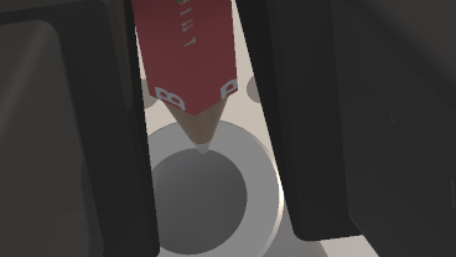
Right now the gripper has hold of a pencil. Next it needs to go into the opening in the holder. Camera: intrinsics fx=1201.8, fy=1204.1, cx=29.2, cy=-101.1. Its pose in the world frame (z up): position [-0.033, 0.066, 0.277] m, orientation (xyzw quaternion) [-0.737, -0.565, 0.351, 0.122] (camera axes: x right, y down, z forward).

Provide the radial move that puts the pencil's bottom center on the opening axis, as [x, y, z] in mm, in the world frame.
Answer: [0.9, -4.2, 0.0]
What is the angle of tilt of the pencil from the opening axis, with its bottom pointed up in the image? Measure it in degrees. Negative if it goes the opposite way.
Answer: 2
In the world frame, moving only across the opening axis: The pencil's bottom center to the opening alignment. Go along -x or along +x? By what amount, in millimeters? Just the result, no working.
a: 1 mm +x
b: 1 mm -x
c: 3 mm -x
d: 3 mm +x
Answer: a
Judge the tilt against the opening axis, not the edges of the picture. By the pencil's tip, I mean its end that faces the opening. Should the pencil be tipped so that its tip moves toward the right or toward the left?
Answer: Its tip should move toward the right.
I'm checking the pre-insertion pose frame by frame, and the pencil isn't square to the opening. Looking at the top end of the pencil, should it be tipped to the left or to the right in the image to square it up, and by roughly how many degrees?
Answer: To the left, about 12°
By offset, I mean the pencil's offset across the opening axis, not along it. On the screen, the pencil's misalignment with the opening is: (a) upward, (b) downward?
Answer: (a) upward
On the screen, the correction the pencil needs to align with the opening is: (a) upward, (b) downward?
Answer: (b) downward
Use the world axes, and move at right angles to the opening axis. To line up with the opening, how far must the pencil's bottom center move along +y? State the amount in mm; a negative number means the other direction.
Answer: -4
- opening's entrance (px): [192, 200]
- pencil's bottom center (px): [203, 149]
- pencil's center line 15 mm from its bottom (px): [194, 87]
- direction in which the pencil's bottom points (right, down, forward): [0.17, 0.58, 0.80]
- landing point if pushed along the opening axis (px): [225, 183]
